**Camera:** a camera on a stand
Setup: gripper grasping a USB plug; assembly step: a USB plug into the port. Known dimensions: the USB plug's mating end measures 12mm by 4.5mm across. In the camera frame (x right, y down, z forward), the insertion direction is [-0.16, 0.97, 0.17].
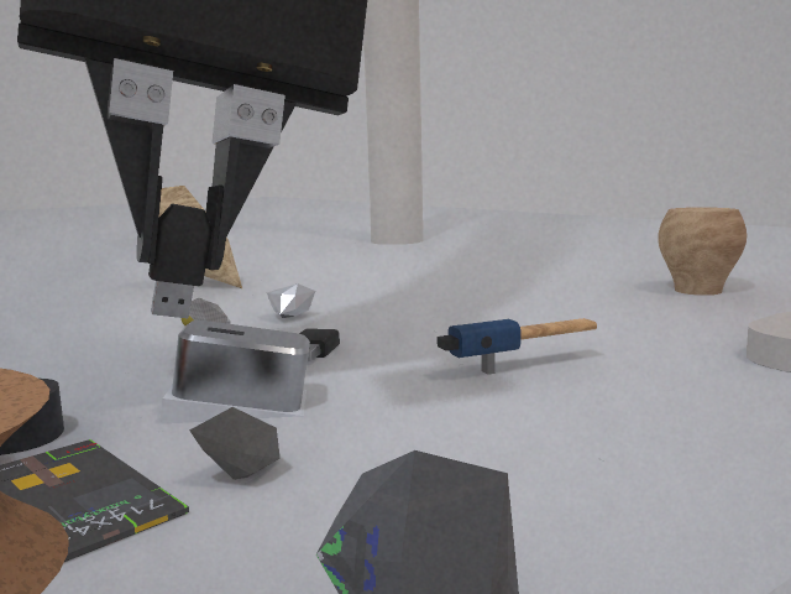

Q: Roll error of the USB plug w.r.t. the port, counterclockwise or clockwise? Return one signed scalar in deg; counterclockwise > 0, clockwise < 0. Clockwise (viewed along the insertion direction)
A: 19.6
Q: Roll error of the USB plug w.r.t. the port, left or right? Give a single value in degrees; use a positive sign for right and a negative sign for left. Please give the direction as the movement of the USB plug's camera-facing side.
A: 19.6
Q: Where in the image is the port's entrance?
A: (225, 331)
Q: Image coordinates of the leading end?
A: (169, 315)
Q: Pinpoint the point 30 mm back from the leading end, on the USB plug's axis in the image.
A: (184, 228)
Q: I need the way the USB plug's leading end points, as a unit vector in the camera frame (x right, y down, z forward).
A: [-0.22, 0.96, 0.17]
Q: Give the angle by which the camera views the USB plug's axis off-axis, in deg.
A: 75.4°
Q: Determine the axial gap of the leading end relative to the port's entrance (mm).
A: 2.8 mm
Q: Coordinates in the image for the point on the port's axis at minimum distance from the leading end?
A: (226, 323)
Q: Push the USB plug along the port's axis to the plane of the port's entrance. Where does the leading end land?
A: (168, 322)
